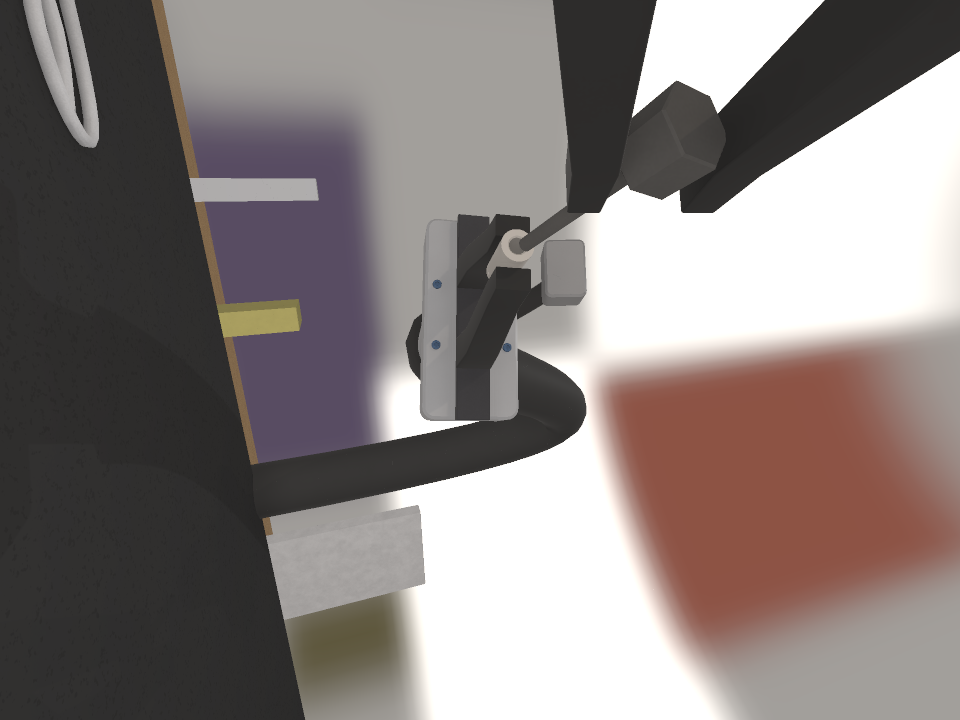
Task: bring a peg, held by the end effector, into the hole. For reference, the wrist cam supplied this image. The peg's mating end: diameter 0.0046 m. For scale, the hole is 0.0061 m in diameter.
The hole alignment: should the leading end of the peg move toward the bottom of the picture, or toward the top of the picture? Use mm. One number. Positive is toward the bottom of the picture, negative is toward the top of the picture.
-4

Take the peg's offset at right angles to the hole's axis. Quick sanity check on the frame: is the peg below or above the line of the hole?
Below

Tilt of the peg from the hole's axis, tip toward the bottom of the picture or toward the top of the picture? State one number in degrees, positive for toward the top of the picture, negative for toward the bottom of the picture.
0

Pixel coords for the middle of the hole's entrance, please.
(517, 245)

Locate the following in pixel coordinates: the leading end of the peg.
(525, 244)

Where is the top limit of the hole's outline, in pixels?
(517, 237)

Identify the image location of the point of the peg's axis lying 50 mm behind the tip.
(641, 163)

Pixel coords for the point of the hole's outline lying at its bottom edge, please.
(517, 253)

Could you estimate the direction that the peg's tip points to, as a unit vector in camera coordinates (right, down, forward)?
[-0.44, 0.14, 0.89]

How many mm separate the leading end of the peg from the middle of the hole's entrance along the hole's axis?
9 mm

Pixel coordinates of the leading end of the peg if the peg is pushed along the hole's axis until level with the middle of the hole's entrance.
(517, 255)

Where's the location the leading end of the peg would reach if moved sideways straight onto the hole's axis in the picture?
(525, 233)
